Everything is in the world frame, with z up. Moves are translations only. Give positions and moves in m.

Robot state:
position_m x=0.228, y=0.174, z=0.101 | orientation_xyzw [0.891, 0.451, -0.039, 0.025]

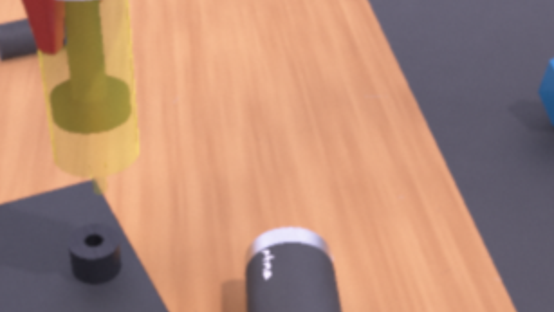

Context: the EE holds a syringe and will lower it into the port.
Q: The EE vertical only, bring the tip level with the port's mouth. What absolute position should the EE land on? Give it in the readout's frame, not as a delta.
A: x=0.228, y=0.174, z=0.084
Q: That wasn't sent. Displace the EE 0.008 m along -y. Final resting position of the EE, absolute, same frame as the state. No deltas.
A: x=0.228, y=0.166, z=0.101
